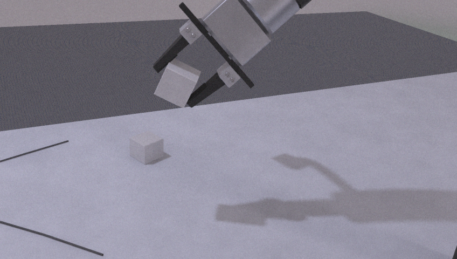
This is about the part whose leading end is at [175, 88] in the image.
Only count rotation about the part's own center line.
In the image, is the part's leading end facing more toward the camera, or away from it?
toward
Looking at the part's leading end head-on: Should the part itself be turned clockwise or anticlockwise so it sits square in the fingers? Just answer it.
clockwise
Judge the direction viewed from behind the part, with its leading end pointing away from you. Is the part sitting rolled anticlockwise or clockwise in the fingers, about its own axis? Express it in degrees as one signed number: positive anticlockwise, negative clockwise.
-23
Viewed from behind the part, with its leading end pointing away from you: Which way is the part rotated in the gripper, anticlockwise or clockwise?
clockwise
